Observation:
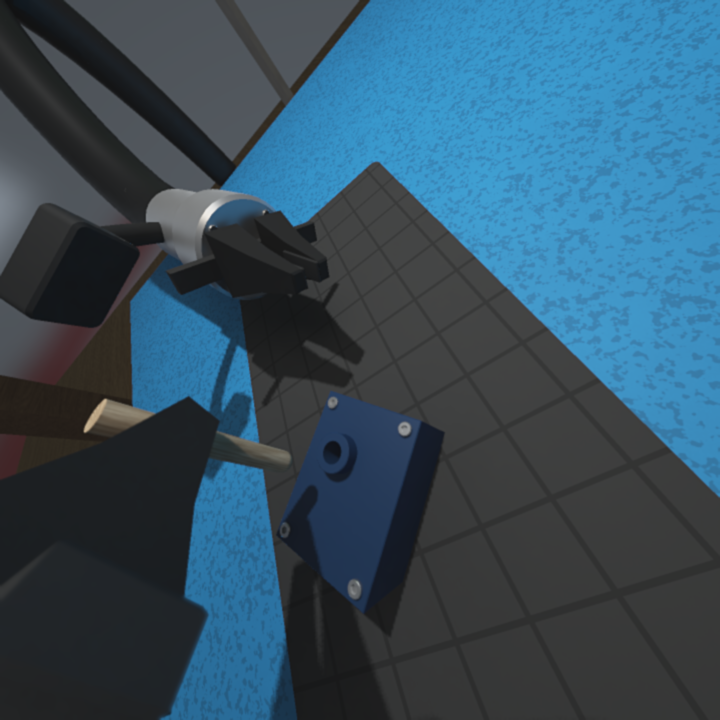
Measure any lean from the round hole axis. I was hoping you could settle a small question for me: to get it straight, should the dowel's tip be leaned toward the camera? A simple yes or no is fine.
No
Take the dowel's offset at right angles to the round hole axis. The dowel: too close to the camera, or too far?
Too far
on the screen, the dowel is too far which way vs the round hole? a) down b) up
a
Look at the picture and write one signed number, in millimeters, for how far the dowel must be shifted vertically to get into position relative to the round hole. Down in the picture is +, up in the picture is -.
-5.7 mm
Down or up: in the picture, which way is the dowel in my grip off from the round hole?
down
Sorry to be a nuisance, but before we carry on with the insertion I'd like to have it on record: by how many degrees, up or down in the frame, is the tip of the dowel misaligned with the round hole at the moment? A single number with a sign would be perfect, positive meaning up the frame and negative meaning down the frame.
-8°
